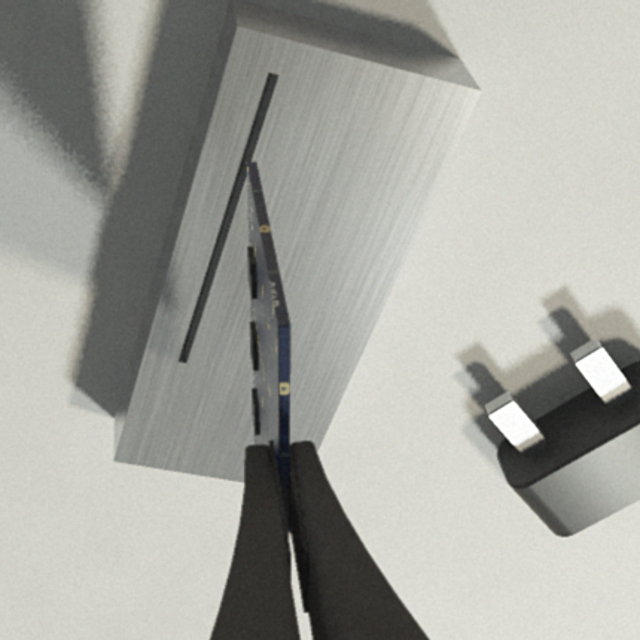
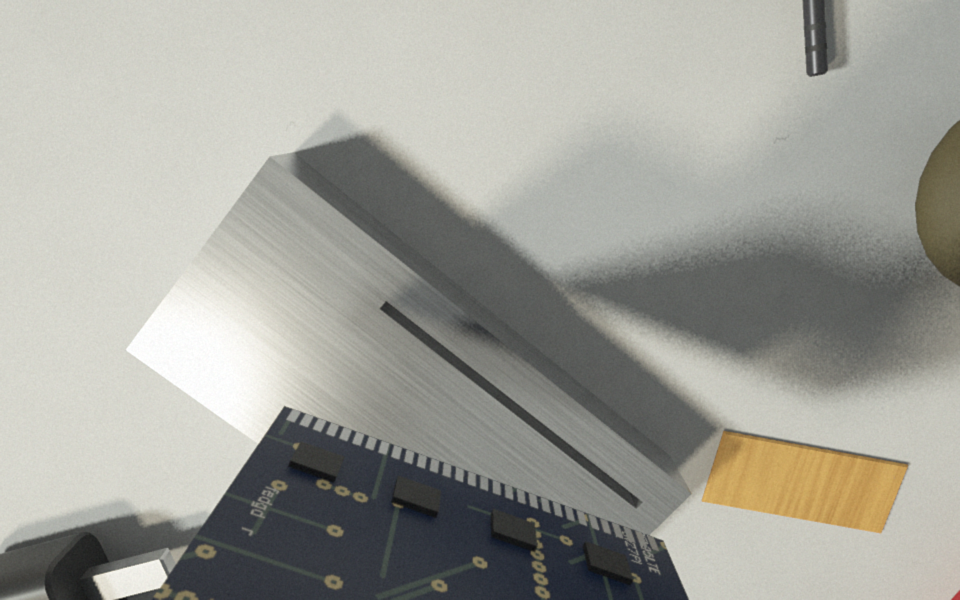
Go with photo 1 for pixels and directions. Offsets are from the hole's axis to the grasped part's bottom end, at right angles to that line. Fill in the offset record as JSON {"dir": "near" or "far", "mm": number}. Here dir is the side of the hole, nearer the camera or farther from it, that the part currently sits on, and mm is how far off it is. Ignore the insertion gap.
{"dir": "far", "mm": 6.5}
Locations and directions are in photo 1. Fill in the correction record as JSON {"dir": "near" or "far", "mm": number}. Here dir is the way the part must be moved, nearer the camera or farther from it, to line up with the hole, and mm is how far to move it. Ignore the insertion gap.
{"dir": "near", "mm": 6.5}
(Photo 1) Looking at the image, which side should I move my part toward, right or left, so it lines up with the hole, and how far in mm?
Left, 3.3 mm
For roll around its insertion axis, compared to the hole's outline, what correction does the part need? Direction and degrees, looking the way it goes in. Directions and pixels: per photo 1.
Clockwise 18°
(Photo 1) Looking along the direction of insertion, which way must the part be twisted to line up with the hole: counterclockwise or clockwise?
clockwise
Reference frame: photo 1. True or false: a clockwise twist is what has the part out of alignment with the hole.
False
